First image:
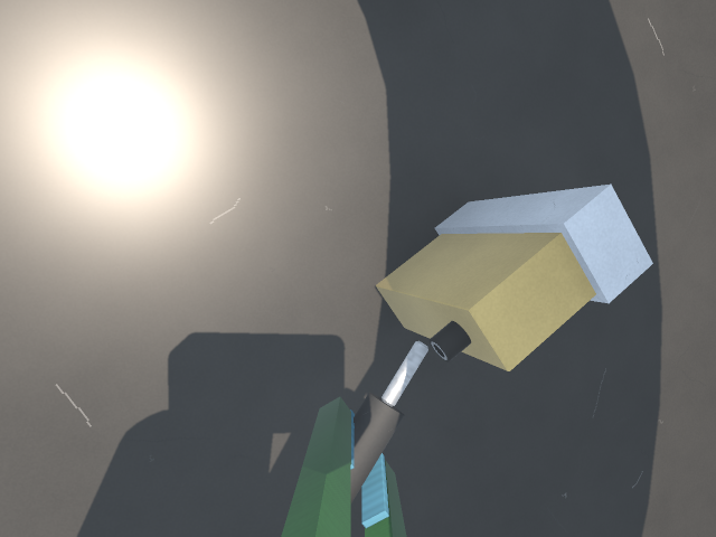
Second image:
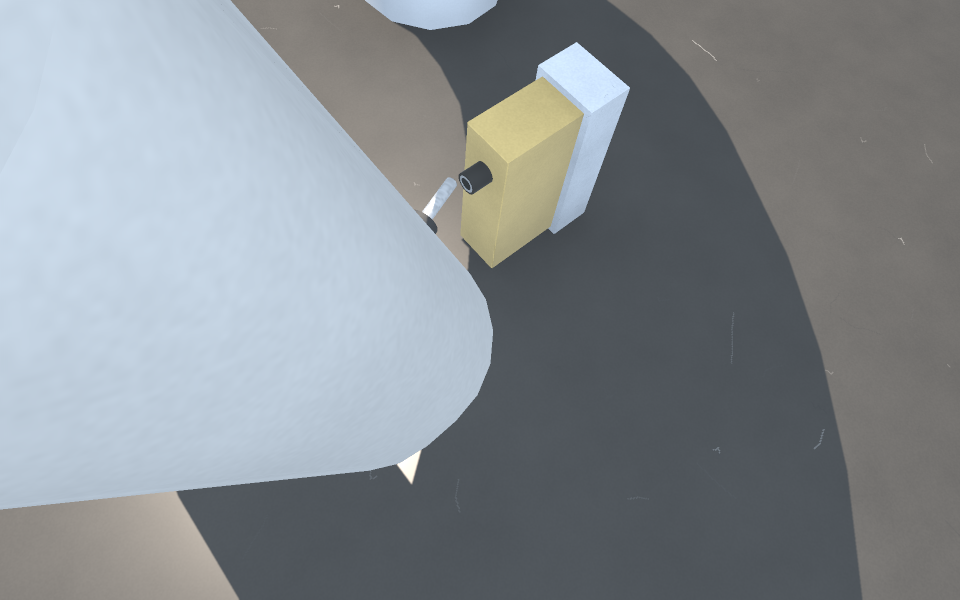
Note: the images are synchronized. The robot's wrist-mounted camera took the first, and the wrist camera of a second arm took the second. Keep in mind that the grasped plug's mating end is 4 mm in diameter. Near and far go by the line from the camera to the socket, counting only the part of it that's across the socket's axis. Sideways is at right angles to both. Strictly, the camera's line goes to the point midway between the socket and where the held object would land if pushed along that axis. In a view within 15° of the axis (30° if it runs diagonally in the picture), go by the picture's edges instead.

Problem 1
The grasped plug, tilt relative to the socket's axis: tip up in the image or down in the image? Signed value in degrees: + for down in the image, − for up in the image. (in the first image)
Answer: -18

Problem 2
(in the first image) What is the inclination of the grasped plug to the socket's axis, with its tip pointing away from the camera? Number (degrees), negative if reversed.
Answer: -9

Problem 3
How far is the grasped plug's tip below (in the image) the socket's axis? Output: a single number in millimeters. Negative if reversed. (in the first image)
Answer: -4.0
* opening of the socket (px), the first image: [439, 350]
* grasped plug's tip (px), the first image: [423, 343]
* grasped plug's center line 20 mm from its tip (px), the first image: [382, 410]
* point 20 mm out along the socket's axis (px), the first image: [380, 400]
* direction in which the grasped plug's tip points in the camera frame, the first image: [0.53, -0.84, 0.12]
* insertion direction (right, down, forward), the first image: [0.78, -0.59, 0.21]
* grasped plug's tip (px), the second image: [452, 180]
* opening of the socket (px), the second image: [466, 184]
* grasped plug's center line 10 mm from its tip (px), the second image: [436, 203]
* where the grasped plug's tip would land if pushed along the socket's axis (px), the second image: [458, 177]
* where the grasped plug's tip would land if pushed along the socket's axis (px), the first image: [429, 338]

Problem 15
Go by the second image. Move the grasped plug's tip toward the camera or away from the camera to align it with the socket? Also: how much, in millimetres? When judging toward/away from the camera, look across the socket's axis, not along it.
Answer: 2.7 mm toward

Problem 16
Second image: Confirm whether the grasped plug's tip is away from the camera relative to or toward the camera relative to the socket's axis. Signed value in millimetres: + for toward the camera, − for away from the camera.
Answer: -2.7
